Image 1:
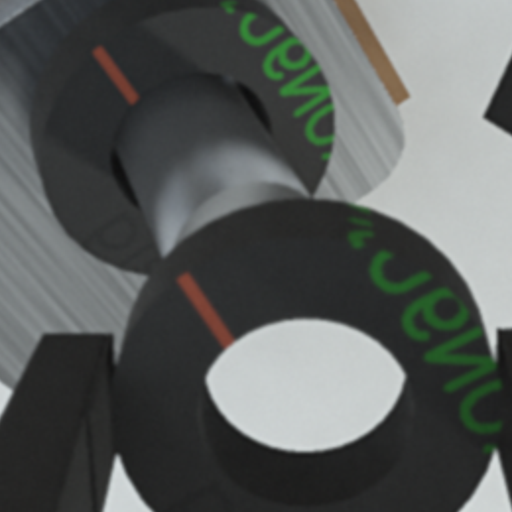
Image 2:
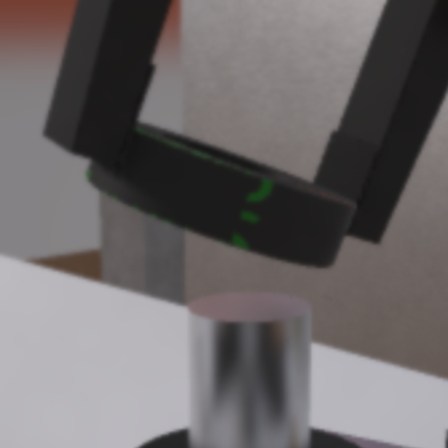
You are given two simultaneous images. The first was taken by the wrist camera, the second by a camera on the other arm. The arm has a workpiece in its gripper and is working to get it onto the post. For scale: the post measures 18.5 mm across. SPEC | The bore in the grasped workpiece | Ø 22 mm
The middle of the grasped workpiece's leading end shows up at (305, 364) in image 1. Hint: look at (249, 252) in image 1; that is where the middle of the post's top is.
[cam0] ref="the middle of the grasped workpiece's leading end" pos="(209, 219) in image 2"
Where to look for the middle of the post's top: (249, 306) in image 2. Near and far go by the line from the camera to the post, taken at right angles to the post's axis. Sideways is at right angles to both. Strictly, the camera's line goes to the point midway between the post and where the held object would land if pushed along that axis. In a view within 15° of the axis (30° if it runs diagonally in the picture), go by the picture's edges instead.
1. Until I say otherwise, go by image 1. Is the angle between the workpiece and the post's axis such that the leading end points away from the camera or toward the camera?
away

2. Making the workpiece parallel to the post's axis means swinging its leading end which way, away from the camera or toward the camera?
toward

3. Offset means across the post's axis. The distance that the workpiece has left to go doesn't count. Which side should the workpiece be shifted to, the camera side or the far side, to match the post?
The camera side, 8 mm.

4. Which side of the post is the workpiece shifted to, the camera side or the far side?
The far side, 8 mm.

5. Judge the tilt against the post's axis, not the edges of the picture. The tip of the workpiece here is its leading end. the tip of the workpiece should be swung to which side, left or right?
left

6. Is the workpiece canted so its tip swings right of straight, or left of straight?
Right
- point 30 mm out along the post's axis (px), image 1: (342, 422)
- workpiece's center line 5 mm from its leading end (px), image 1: (305, 389)
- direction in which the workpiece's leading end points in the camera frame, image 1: [0.00, -0.32, 0.95]
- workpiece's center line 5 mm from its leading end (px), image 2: (220, 189)
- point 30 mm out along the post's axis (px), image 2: (248, 103)
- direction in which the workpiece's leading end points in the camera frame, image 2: [-0.34, 0.93, 0.15]
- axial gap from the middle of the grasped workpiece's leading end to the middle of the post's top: 12 mm
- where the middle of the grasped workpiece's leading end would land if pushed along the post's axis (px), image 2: (210, 298)
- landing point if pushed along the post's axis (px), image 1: (270, 301)

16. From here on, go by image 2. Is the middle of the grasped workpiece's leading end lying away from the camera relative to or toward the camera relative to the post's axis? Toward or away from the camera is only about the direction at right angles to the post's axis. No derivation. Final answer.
away
